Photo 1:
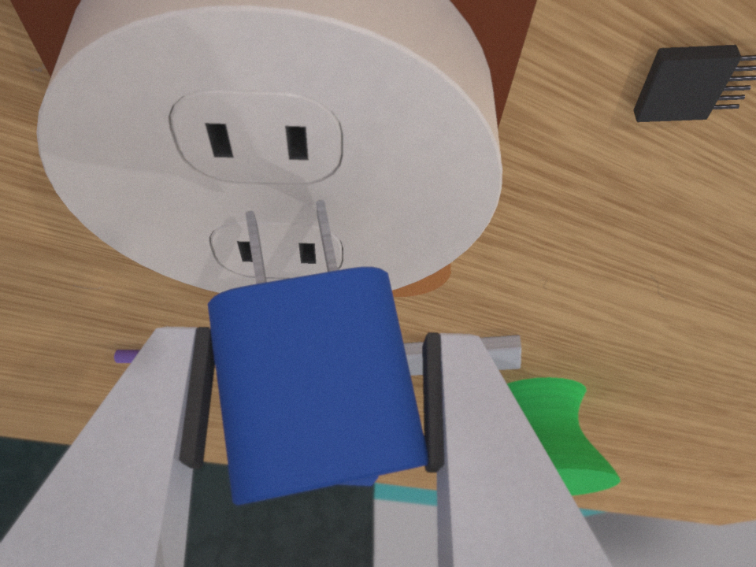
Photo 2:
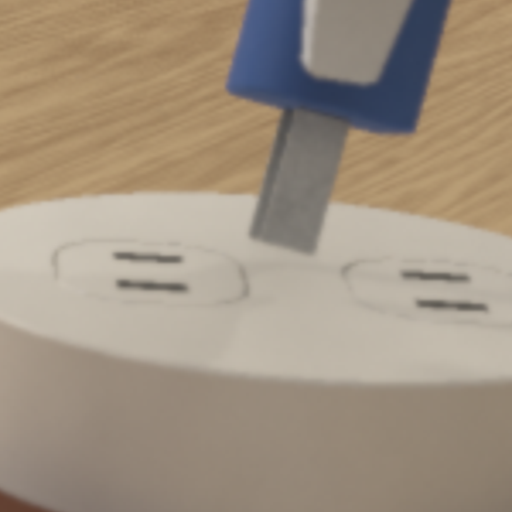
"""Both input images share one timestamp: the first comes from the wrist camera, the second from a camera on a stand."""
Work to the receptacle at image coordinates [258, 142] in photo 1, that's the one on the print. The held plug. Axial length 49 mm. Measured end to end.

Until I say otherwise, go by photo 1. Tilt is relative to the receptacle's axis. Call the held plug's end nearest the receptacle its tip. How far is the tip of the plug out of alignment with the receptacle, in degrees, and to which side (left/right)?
14 degrees, left
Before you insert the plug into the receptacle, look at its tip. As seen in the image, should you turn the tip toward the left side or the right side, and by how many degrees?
The right side, 14 degrees
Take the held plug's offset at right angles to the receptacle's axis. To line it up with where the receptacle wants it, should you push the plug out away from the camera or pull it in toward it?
Pull in
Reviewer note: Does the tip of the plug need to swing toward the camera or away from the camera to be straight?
The tip needs to swing 9° away from the camera.
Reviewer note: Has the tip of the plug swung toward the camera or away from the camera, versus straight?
The tip has swung 9° toward the camera.
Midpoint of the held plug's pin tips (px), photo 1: (286, 212)
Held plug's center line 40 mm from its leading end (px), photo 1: (324, 430)
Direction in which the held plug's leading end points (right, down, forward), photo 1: [-0.20, -0.94, 0.29]
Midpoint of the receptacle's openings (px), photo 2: (150, 271)
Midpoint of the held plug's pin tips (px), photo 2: (279, 247)
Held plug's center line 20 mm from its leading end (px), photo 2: (325, 81)
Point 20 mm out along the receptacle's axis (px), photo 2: (164, 102)
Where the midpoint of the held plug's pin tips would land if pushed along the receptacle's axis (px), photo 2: (277, 272)
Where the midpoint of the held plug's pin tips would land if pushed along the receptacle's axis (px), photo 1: (287, 198)
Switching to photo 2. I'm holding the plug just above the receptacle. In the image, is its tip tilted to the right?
No
